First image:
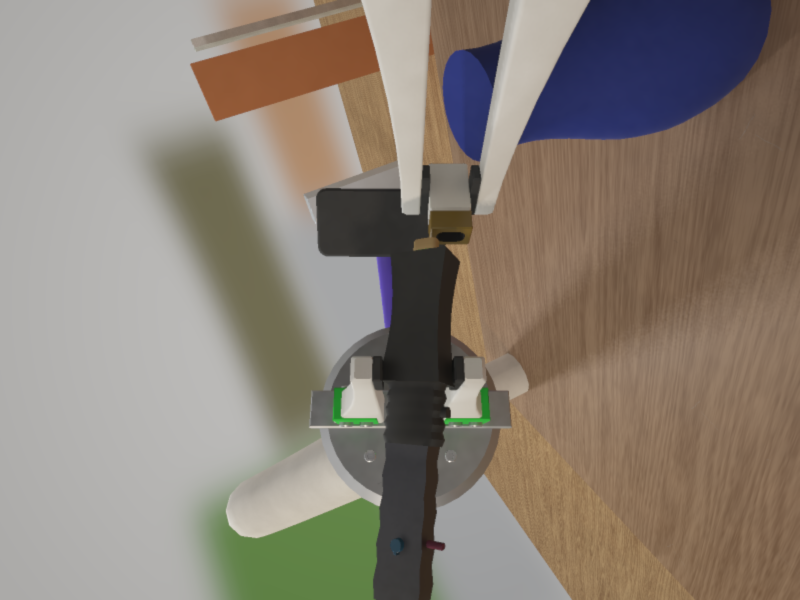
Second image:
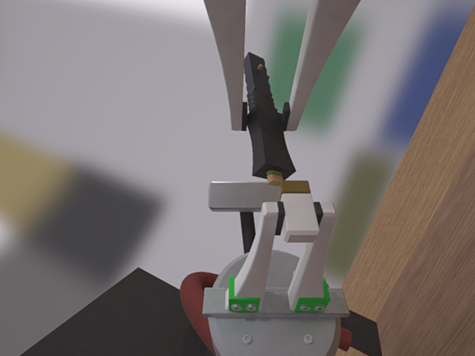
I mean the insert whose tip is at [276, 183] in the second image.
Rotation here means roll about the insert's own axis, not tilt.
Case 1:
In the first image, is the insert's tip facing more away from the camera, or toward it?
Away
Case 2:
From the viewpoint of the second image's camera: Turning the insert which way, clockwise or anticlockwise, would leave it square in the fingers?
Anticlockwise
